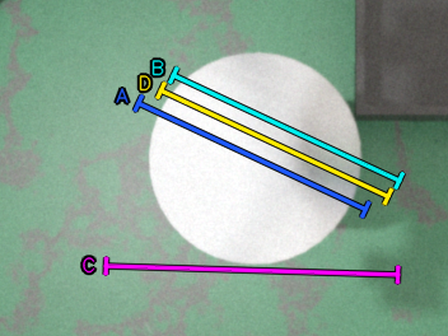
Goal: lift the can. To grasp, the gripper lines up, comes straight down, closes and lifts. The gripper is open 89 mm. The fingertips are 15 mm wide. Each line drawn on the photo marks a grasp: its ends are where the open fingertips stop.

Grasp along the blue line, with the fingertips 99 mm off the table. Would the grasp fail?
No.
